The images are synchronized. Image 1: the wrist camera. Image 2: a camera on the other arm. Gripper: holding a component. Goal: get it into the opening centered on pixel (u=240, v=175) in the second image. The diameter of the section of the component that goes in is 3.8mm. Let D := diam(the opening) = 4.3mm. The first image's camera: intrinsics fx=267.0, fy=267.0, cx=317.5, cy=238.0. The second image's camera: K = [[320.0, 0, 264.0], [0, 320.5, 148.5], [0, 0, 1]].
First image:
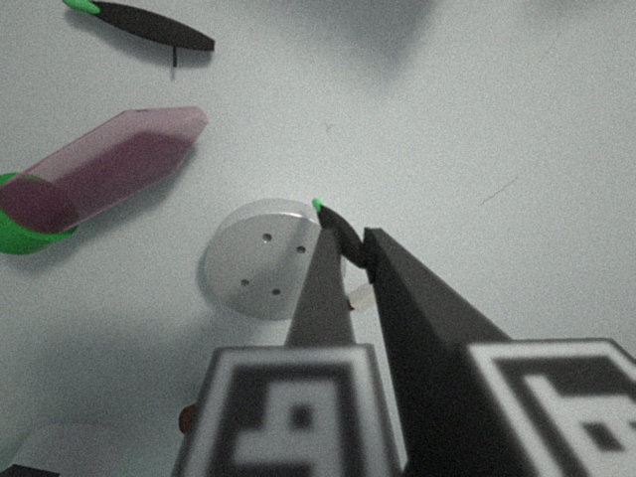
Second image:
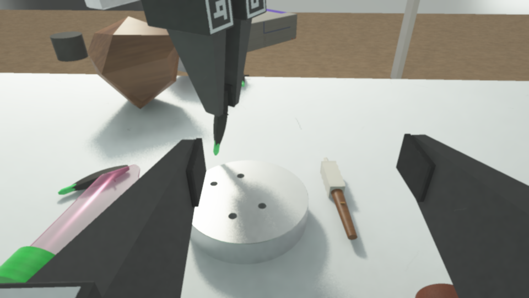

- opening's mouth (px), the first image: [301, 250]
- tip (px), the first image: [314, 200]
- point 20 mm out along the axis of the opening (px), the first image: [303, 280]
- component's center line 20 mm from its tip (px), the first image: [334, 225]
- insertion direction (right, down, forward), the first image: [-0.10, -0.54, 0.83]
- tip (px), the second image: [215, 155]
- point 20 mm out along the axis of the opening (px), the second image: [239, 146]
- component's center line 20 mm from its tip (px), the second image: [219, 124]
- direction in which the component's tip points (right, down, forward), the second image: [-0.18, 0.91, 0.37]
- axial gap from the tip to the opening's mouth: 1.3 mm
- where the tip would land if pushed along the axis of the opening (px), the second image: [215, 156]
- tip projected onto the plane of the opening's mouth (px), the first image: [313, 198]
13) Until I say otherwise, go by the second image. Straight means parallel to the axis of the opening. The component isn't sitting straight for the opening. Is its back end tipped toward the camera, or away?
Away
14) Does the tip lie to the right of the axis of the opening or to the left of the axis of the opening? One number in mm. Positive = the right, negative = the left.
-13.9
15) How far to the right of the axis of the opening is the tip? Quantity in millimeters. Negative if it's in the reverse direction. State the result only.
-13.9
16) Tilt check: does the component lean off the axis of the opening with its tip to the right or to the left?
left
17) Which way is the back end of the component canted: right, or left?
It's canted right.
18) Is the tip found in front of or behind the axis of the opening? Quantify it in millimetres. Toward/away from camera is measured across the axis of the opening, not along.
21.4 mm behind
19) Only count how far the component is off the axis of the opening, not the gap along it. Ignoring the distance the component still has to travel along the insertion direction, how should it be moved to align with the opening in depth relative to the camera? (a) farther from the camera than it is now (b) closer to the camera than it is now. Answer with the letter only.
b
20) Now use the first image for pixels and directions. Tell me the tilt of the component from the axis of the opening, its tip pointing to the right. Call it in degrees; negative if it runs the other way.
-14
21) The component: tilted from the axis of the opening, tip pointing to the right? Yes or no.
no
